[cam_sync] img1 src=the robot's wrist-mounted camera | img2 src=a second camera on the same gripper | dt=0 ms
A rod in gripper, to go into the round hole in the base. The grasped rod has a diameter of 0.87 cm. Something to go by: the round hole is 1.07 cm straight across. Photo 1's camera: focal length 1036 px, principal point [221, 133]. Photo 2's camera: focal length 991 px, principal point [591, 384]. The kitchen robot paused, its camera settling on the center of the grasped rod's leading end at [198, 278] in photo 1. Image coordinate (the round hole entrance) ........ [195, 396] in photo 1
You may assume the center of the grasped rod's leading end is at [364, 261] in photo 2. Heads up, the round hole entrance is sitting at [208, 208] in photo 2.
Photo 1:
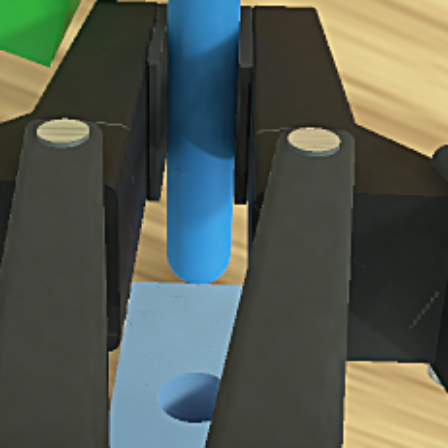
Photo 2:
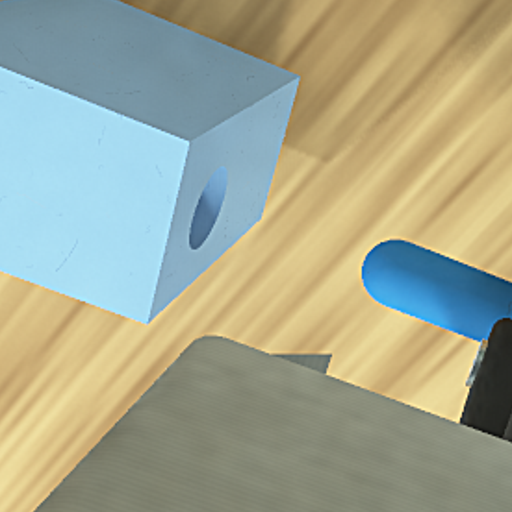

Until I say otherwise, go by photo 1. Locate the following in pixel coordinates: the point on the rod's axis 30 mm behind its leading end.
[202, 77]
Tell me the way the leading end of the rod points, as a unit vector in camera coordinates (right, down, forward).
[-0.03, 0.89, 0.45]
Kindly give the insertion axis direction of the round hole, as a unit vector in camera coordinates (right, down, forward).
[-0.03, 0.89, 0.45]
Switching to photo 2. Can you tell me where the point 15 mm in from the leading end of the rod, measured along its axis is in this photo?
[476, 304]
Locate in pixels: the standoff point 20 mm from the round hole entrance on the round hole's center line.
[367, 269]
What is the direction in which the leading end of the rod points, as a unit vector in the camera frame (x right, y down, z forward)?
[-0.92, -0.35, -0.15]
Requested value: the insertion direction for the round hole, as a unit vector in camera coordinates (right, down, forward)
[-0.92, -0.35, -0.15]
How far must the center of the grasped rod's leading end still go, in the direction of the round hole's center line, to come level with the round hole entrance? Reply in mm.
19 mm
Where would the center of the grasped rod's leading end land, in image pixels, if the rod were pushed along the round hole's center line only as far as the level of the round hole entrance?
[215, 203]
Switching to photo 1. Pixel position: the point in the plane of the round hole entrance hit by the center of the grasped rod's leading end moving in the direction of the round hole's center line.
[195, 387]
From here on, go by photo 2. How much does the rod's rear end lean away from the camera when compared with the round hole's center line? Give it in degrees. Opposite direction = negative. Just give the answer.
0
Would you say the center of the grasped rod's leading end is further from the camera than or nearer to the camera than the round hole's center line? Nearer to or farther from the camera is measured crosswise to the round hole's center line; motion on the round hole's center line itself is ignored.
further
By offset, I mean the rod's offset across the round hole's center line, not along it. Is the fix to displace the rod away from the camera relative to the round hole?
No
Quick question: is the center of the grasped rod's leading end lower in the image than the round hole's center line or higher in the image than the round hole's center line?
higher
